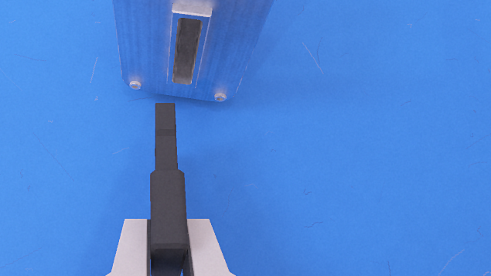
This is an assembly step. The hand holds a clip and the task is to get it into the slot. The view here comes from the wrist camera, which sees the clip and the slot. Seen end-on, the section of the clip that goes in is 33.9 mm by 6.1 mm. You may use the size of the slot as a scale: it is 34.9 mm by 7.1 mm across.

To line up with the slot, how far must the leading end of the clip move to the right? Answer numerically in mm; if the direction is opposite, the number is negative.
3.2

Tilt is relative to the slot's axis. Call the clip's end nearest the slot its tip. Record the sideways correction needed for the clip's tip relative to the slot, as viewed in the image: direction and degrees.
Right, 9°

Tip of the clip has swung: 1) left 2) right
1

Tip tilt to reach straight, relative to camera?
9° toward the camera.

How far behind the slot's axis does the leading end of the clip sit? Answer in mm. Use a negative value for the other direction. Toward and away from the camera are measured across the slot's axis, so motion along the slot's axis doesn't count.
15.7

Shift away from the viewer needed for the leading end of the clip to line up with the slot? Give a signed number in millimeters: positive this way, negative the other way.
-15.7

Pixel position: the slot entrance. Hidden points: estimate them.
(185, 55)

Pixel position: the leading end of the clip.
(163, 129)

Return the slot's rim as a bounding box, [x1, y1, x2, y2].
[171, 17, 203, 85]

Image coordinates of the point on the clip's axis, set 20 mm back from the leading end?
(165, 184)

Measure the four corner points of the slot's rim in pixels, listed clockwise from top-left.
(178, 17), (203, 20), (191, 85), (171, 82)

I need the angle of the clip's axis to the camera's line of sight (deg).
57 degrees

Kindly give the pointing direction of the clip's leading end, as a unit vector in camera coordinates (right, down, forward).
[0.00, -0.84, 0.55]

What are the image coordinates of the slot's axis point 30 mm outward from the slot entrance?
(172, 140)

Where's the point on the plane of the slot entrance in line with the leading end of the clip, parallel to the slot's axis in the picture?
(172, 79)

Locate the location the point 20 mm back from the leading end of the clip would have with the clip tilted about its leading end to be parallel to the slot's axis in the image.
(154, 187)
